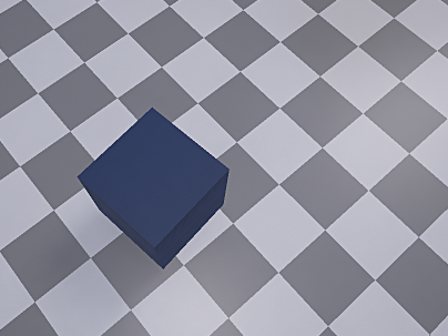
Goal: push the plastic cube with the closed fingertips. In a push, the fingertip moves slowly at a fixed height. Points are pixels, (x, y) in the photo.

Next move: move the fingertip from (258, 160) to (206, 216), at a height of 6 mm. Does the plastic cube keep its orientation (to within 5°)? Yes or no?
No
